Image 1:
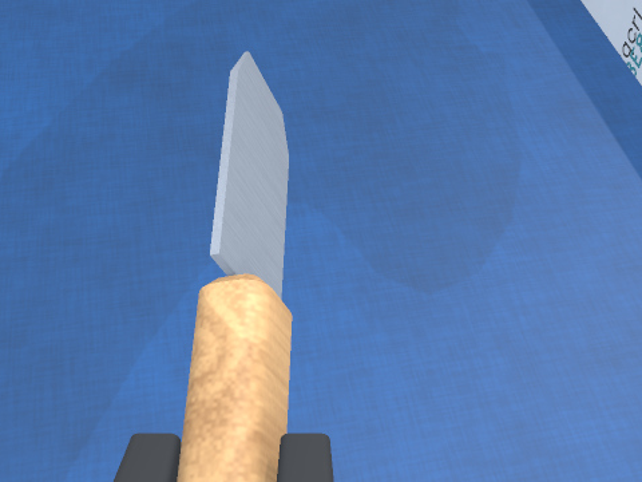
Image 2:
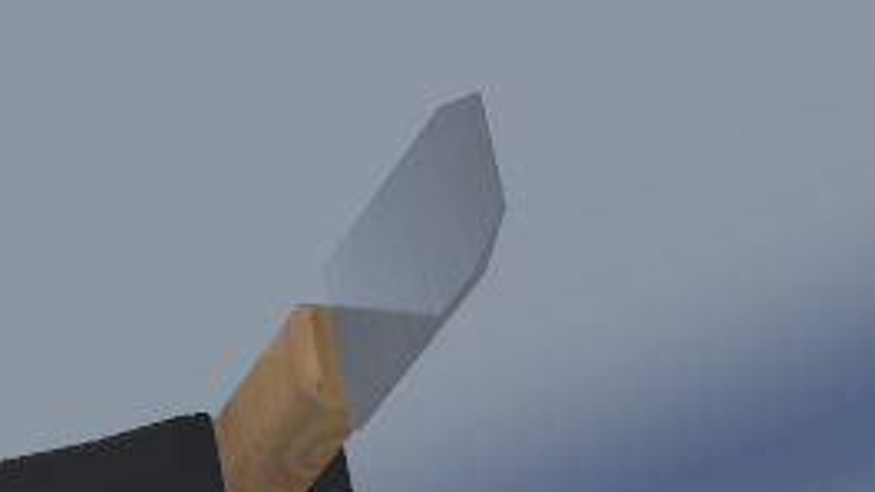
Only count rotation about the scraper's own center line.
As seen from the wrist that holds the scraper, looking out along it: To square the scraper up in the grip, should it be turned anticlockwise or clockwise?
Clockwise
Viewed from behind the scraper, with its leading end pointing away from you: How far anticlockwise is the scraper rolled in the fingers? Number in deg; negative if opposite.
16
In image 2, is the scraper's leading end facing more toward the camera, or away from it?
Toward
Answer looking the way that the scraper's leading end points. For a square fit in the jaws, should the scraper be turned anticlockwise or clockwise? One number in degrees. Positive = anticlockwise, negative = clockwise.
-16
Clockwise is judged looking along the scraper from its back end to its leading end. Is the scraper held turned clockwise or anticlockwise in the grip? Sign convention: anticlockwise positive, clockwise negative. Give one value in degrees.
16
